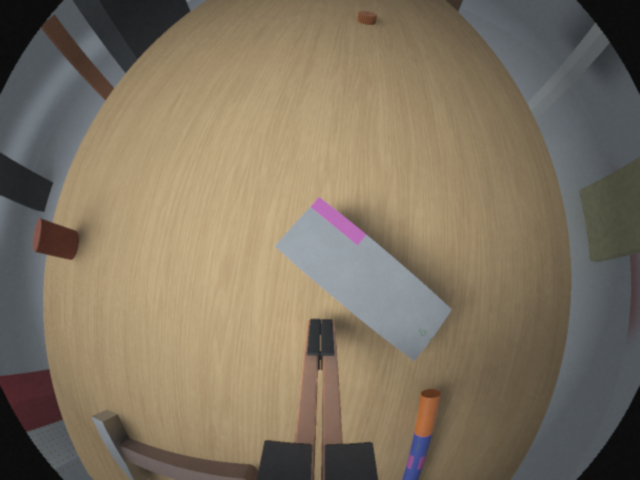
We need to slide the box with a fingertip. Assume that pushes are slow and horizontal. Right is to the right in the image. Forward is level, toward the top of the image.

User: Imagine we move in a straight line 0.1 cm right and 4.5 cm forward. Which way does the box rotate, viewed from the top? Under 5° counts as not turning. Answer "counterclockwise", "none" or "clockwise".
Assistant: clockwise

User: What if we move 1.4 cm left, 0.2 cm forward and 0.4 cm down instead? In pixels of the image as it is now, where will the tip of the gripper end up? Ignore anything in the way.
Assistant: (301, 322)

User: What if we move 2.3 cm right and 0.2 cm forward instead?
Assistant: (354, 324)

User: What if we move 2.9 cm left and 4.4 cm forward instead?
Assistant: (279, 262)
